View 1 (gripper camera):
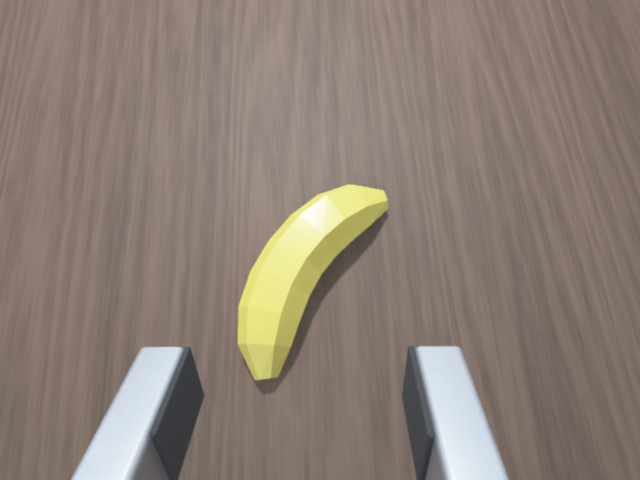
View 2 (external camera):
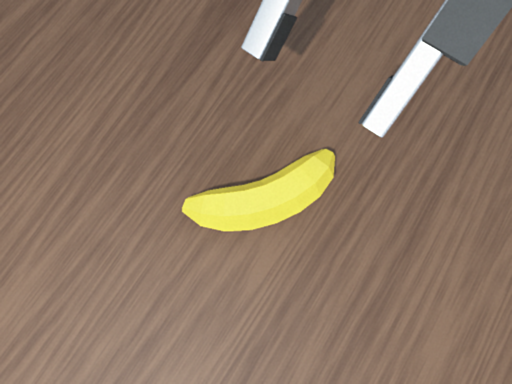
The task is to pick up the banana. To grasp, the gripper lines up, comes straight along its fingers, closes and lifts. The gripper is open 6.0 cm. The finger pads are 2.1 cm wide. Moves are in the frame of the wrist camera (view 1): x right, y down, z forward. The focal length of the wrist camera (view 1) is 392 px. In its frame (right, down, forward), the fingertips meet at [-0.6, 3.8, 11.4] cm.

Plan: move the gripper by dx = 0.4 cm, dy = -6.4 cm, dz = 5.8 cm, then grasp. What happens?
The fingers miss it, and close on air.
